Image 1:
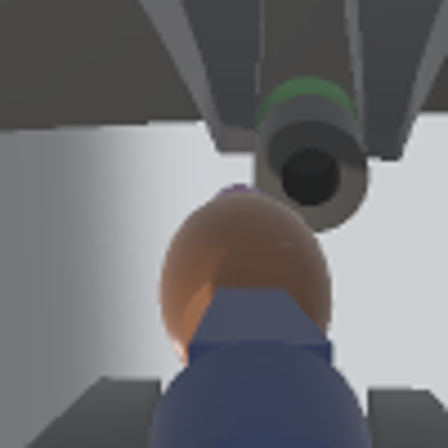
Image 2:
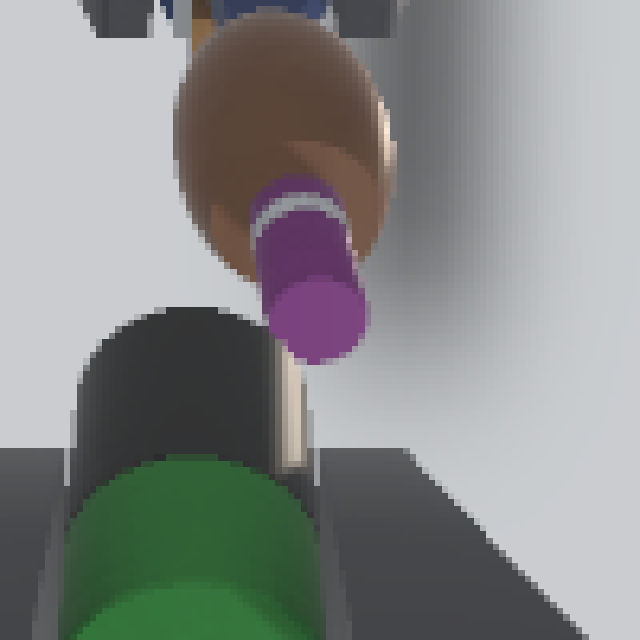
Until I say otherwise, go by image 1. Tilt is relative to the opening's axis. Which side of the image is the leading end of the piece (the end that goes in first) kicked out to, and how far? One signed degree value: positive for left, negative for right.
3°
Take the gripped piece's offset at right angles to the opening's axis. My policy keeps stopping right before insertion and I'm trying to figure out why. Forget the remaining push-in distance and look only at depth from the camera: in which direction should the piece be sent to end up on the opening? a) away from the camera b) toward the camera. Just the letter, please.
b
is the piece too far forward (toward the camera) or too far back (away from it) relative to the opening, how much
too far back, 1.0 mm
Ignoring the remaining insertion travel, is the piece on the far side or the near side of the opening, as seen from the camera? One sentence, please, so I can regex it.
It is on the far side.
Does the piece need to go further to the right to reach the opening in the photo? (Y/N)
Y
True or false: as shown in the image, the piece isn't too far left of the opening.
False
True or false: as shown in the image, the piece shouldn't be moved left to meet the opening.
True
